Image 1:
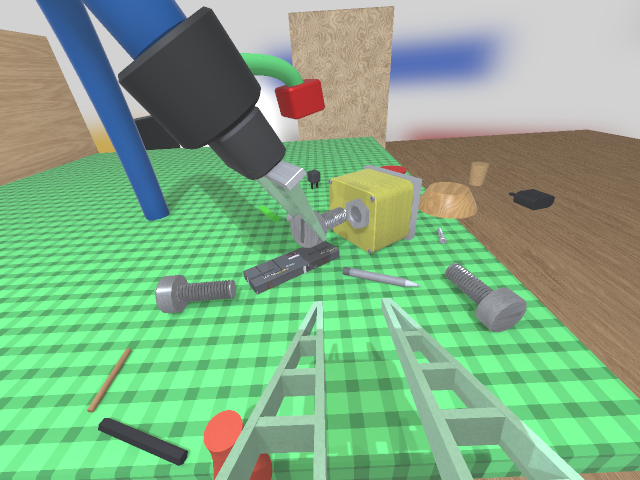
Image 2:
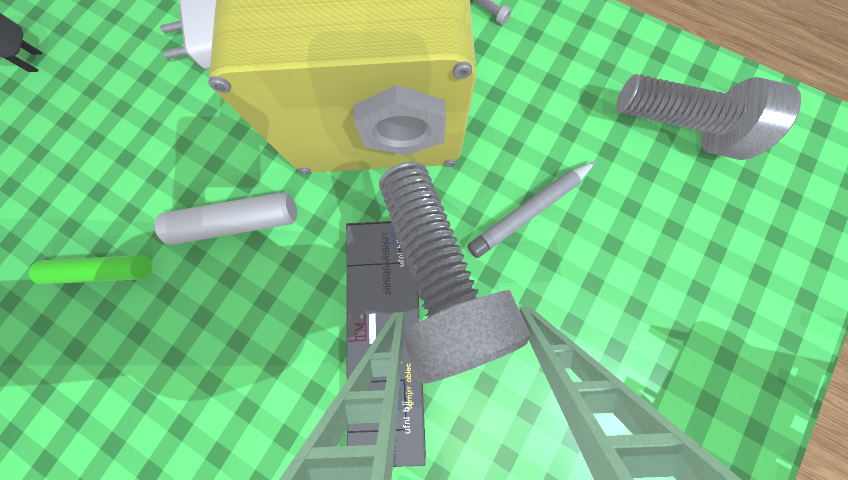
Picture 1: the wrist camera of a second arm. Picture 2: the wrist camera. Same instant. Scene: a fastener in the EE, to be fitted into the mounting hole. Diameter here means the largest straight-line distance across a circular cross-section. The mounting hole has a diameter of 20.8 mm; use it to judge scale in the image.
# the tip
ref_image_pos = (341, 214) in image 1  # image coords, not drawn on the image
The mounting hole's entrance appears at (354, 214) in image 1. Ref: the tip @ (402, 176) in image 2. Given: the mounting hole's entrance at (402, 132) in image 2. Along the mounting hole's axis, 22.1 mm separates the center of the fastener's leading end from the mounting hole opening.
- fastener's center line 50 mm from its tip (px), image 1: (315, 225)
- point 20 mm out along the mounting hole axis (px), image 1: (342, 219)
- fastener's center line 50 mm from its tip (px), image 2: (450, 300)
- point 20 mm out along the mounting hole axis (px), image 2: (403, 178)
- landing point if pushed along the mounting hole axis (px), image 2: (400, 124)
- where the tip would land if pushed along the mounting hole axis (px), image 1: (355, 209)
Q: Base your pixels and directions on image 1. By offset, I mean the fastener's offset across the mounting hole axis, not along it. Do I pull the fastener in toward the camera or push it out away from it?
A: Push it out away from the camera, 3.5 mm.
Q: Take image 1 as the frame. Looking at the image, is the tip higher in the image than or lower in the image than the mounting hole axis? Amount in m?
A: higher, 0.0057 m
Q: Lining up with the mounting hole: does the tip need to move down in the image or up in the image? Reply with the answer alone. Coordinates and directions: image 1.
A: down
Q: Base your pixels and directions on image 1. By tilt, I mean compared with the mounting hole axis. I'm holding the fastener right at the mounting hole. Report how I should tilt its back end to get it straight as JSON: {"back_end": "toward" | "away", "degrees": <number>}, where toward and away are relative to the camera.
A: {"back_end": "away", "degrees": 19}
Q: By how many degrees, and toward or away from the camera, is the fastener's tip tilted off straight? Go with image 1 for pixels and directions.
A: 19 degrees, away from the camera.
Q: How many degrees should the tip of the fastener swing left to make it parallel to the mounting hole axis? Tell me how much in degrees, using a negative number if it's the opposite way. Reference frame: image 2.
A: -17
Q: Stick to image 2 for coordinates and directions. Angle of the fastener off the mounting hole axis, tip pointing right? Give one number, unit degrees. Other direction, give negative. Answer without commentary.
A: -17
